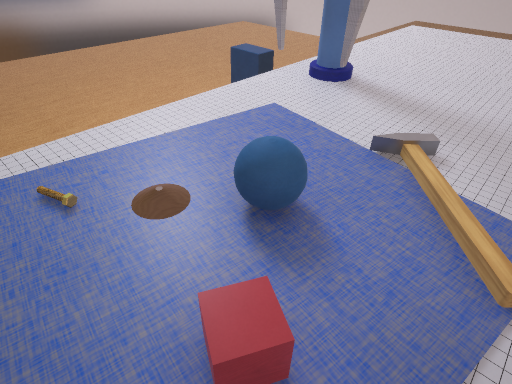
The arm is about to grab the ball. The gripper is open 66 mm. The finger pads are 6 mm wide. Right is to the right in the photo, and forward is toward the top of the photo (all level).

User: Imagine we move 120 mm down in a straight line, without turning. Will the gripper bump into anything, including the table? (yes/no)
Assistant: no
